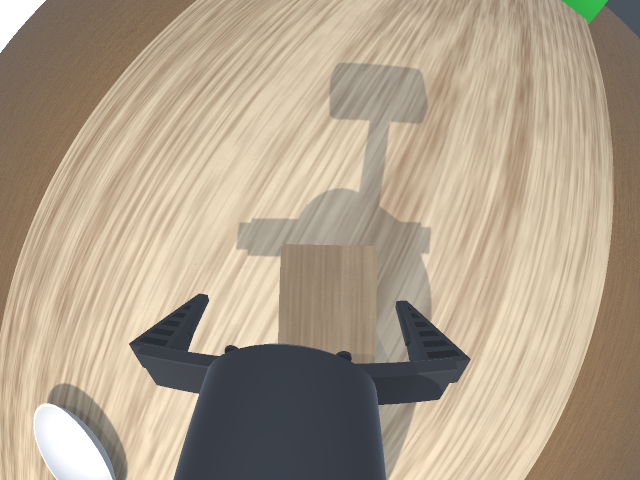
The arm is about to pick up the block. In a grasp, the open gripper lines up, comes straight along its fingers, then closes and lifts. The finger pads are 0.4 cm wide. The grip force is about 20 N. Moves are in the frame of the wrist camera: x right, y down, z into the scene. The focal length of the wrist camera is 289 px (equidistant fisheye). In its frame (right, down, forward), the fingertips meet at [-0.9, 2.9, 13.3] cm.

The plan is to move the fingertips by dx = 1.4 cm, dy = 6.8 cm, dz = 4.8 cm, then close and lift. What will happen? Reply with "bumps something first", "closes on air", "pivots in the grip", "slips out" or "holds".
closes on air

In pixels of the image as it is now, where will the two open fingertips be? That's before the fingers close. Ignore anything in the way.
[261, 378] and [392, 380]

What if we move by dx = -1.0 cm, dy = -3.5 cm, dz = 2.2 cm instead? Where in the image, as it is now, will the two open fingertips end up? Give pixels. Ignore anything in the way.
[206, 227] and [368, 231]

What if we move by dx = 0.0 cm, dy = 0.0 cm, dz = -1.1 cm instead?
[200, 301] and [402, 308]
